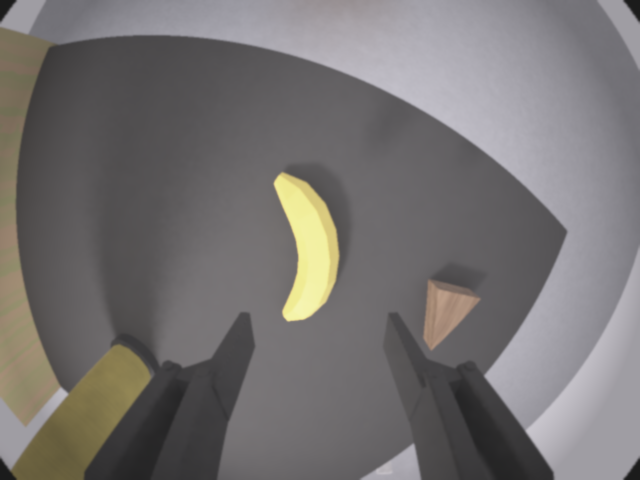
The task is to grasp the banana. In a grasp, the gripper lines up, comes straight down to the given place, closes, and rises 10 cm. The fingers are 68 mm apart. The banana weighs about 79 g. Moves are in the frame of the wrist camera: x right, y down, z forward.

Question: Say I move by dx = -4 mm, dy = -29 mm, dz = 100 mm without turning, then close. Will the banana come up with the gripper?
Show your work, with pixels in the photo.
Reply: Open fingertips: (277, 259) and (353, 259)
Their height above the table: 7 mm
Way in: clear.
The fingers overlap it by 23 mm from their tips.
Width at the pads: 34 mm
Once gripped, the pads press on it head-on.
Weight: about 79 g
Center of mass: (309, 255), 8 mm horizontally from the middle of where it's gripped
The pads can hold that.
Answer: Yes

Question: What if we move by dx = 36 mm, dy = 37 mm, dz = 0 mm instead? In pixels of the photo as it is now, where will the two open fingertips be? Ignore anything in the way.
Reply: (323, 392) and (437, 380)

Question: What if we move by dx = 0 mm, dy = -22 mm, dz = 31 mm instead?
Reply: (264, 278) and (374, 278)

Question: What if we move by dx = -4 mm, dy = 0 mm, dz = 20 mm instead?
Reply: (255, 318) and (370, 319)

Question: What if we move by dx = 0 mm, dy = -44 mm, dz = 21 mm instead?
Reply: (259, 244) and (378, 245)
